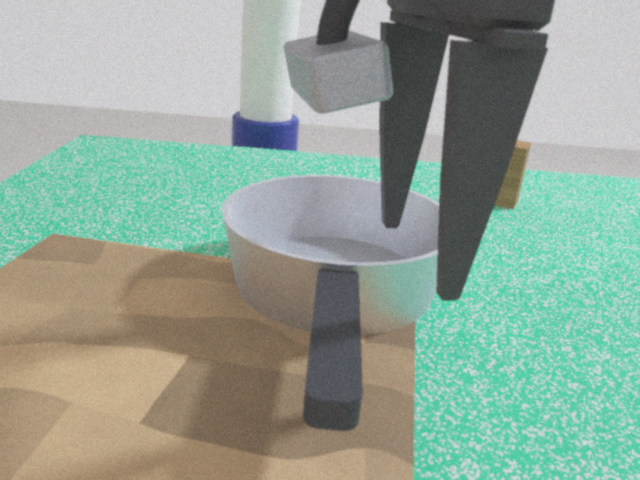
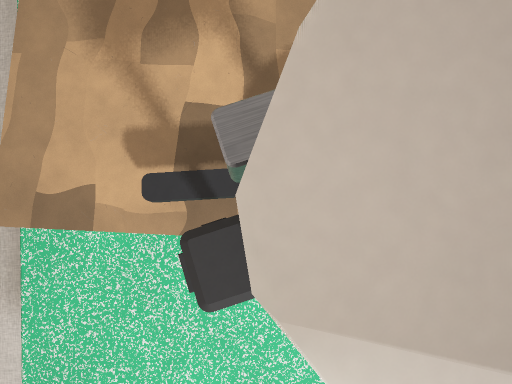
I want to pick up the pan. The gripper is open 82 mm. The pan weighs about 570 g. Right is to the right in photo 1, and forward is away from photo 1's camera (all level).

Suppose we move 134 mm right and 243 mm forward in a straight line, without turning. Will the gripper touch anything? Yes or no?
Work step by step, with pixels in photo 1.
Path of the gripper's tip: (415, 258) to (516, 154)
Height above the table: 52 mm to 52 mm
Nothing is in the way.
Answer: No
